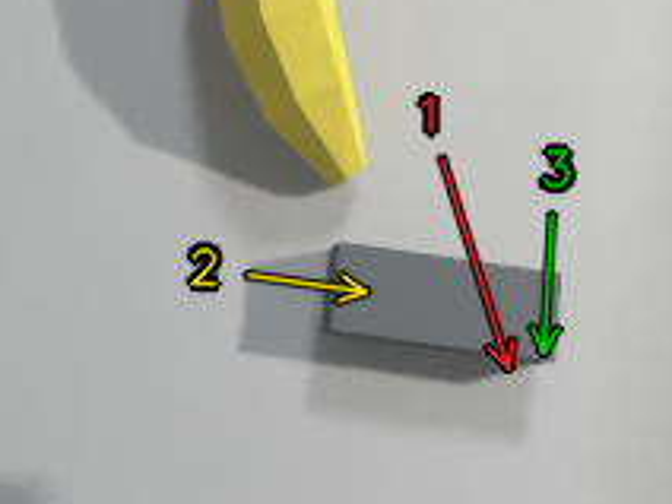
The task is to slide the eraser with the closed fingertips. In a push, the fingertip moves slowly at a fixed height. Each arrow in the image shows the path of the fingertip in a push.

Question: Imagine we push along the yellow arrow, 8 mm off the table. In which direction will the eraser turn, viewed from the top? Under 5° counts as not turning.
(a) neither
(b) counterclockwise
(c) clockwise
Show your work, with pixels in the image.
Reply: The push goes from (248, 275) to (365, 291).
In the image, it goes mostly right.
The center of mass is at (439, 303).
The push's line passes through the center of mass.
Pushing right, through the center of mass, slides it with almost no turn.
Answer: a
